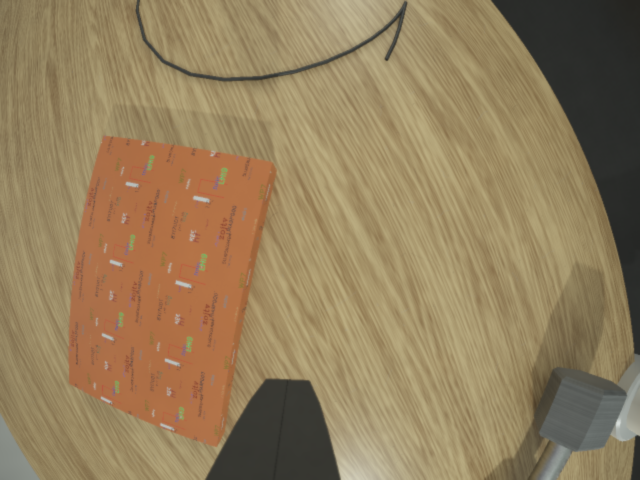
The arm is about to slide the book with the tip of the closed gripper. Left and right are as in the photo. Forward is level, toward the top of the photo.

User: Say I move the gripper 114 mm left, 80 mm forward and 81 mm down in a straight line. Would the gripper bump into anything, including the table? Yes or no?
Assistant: Yes
